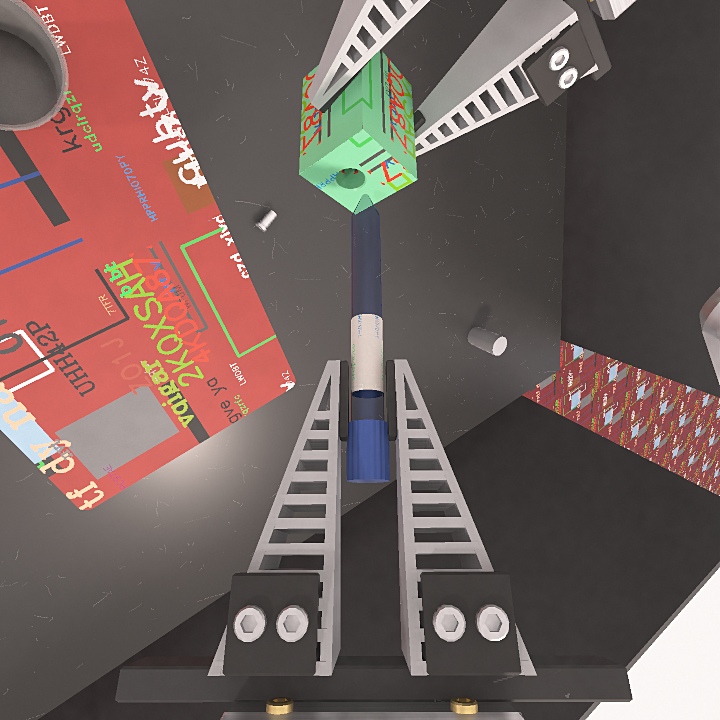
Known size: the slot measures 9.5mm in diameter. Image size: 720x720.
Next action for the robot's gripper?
Shift the held test tube 4.8 mm left and 1.0 mm towards the camera. Then slide it straight in.
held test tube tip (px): x=365, y=196
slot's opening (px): x=350, y=179
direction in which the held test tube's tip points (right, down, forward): [0.00, -0.94, 0.34]
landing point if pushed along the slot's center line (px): x=365, y=181
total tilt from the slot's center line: 0.9°
